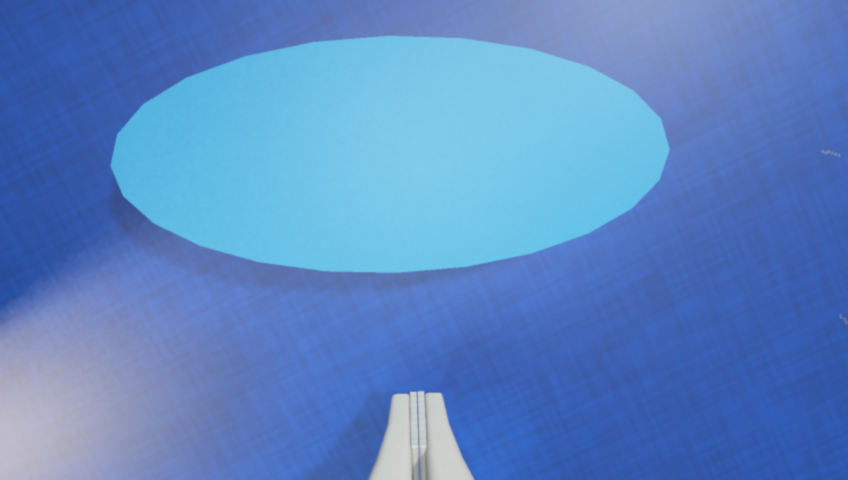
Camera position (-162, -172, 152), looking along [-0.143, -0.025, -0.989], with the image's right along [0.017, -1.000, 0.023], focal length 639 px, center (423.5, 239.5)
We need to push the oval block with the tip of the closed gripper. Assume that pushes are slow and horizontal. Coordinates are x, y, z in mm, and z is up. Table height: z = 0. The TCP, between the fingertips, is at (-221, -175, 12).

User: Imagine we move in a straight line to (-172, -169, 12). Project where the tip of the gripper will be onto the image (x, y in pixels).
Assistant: (395, 192)

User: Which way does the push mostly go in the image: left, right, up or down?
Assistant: up

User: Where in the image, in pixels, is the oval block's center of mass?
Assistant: (394, 156)

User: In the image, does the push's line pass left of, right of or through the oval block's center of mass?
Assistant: Through it

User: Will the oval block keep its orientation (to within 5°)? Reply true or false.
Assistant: true

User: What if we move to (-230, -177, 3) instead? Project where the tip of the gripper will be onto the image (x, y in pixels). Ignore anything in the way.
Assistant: (425, 428)

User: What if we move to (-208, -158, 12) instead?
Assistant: (342, 351)

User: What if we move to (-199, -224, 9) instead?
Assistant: (630, 312)

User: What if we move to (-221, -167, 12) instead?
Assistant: (383, 408)
